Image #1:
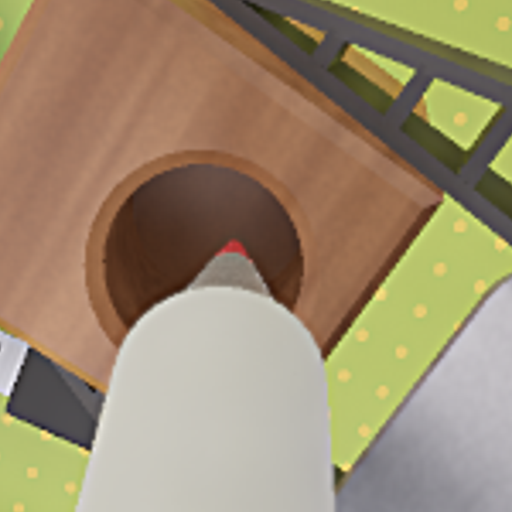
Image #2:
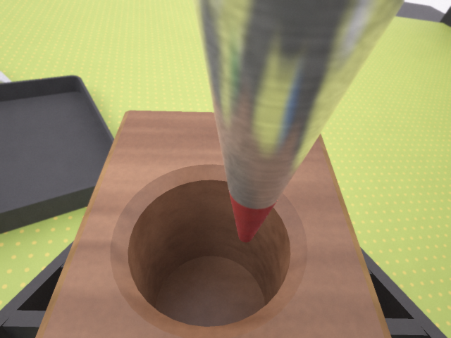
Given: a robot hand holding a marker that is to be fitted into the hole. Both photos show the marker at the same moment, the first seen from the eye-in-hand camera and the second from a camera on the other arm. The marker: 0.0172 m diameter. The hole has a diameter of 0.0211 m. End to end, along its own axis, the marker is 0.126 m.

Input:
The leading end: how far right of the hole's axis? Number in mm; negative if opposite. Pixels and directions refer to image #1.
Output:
2.6
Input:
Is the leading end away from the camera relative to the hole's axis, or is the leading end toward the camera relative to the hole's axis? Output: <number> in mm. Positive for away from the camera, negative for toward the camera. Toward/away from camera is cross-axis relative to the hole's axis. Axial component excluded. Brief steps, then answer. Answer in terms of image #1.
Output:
Image #1: leading end at (233, 249), hole at (201, 273)
Image #2: leading end at (245, 236), hole at (209, 232)
Let g be the gap along the axis, d the offset away from image #1's camera, and s the offset to the right in image #1
s ≈ 2.6 mm
In image #1 it looks -3.2 mm out along the axis: 0.3 g + 0.95 d - 0.03 s = -3.2
In image #2 it looks -0.5 mm out along the axis: 0.53 g - 0.23 d - 0.82 s = -0.5
Solving: g = 1.5 mm, d = -3.7 mm
Answer: -3.7
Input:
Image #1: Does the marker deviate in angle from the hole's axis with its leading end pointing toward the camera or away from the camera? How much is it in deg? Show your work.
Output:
If it were straight, the marker would be seen about 16° from end-on
It's seen about 17° from end-on
Its rear end leans 17 - 16 = 1° away from the camera, so its leading end points toward the camera
Answer: 1° toward
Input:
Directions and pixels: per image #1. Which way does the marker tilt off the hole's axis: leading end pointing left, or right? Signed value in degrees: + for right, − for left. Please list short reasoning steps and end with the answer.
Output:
Leading end at (233, 249)
50 mm back along its center line: (213, 451)
If it were straight, that would be at (186, 443)
The difference has a component of 27.9 px right
At about 13.62 px/mm, that's 27.9 / 13.62 = 2.0 mm
Its rear end leans asin(2.0 / 50) = 2° that way, so its leading end points left
Answer: -2
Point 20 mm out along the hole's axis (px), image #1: (182, 338)
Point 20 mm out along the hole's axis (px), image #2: (208, 98)
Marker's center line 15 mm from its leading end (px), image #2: (261, 147)
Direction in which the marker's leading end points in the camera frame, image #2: [-0.03, 0.67, 0.74]
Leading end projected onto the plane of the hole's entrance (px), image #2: (244, 242)
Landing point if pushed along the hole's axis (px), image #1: (234, 245)
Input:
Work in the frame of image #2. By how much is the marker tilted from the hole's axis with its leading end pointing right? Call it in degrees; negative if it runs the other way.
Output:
-1
